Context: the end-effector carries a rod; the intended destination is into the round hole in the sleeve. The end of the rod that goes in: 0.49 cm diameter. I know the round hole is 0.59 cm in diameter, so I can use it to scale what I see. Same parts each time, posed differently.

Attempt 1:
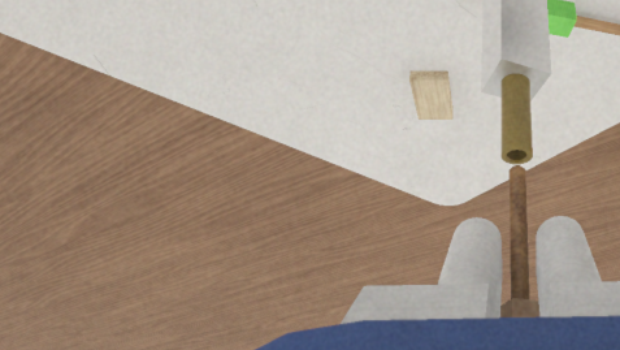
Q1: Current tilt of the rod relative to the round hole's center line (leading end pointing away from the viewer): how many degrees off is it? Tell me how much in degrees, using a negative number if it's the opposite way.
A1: -1

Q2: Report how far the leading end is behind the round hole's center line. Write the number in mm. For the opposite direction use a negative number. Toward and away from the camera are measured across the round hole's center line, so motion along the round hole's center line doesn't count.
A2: 0

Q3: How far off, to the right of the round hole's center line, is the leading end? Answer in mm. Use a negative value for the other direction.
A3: 0

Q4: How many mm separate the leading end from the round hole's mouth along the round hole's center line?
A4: 4 mm

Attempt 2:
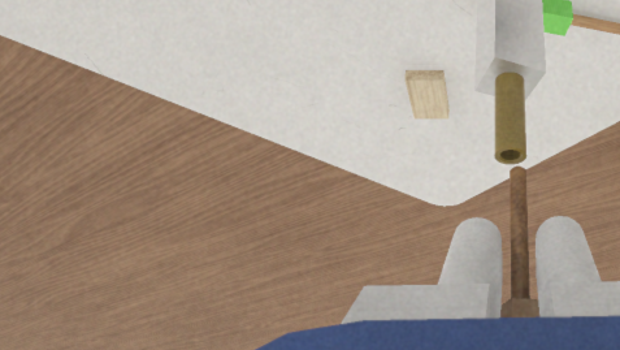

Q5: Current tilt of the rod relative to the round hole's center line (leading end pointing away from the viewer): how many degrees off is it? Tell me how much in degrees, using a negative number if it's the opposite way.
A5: 0

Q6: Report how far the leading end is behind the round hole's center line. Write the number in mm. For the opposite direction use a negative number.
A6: +3

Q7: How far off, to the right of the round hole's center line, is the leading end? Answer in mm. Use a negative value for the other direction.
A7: +2

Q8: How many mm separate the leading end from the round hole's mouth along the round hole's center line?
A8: 2 mm

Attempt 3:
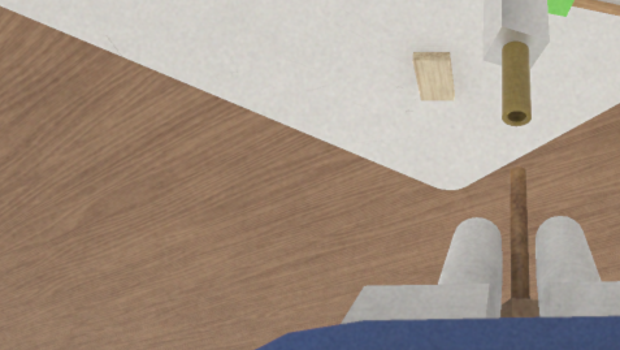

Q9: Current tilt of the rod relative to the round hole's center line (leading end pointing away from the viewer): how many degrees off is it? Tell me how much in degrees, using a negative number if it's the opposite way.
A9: 0

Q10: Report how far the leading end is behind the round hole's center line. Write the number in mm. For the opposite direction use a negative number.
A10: 0

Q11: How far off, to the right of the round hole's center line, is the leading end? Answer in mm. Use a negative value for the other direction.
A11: 0

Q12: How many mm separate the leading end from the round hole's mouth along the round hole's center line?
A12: 19 mm

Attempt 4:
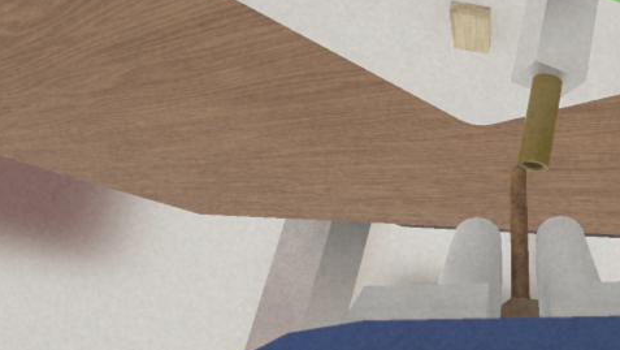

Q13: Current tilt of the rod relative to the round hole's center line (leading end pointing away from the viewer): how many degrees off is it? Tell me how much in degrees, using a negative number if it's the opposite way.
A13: +13

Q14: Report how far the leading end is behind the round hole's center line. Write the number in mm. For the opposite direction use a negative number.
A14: +2

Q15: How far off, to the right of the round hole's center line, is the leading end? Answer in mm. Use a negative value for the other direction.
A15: -4

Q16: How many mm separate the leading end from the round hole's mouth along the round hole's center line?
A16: 1 mm

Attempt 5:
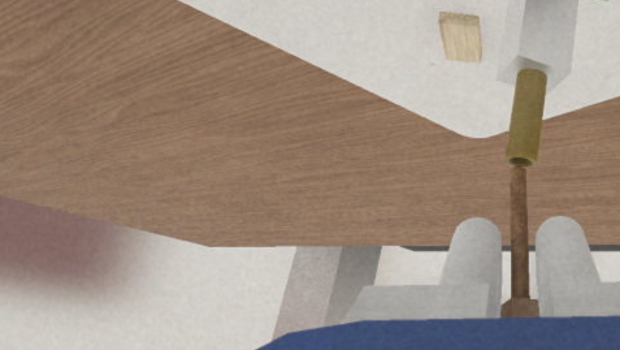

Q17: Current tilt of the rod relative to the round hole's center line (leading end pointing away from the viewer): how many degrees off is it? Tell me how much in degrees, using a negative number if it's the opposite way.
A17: +11

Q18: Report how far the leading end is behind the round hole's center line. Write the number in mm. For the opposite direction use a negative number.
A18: +4

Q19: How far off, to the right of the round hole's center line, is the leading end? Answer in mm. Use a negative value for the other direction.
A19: -1

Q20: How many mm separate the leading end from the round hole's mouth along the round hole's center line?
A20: 1 mm

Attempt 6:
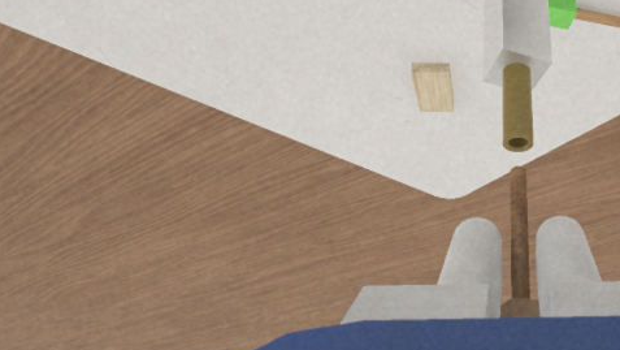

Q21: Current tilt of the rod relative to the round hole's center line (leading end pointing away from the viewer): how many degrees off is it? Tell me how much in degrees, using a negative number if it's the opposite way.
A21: 0

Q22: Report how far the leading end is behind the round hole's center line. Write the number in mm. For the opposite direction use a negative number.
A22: 0

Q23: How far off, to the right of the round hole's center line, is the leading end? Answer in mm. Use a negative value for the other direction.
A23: 0

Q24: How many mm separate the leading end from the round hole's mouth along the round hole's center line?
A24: 9 mm

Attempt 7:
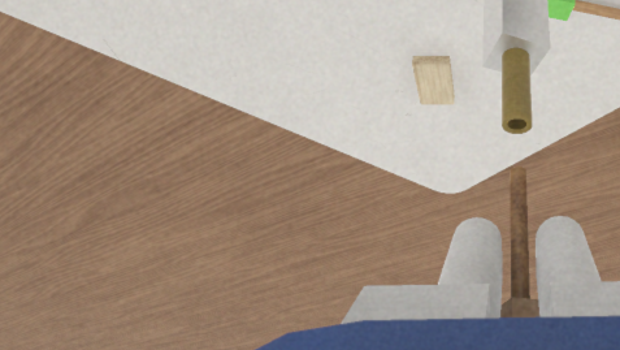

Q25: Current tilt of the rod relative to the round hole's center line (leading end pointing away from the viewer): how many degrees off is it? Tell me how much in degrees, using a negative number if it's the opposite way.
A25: 0

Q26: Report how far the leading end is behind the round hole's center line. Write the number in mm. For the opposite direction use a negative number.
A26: 0

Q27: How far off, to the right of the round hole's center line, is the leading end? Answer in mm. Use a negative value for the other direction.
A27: 0

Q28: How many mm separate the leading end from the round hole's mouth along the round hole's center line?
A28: 16 mm

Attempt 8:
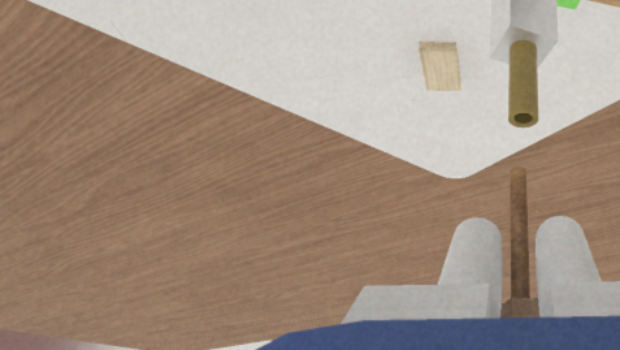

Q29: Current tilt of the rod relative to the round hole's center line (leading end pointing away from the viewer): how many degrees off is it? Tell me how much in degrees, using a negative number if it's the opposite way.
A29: +2

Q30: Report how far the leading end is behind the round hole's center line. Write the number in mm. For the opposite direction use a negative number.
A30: +1

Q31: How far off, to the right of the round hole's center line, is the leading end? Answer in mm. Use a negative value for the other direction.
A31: -2

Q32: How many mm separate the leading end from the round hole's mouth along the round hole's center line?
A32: 17 mm
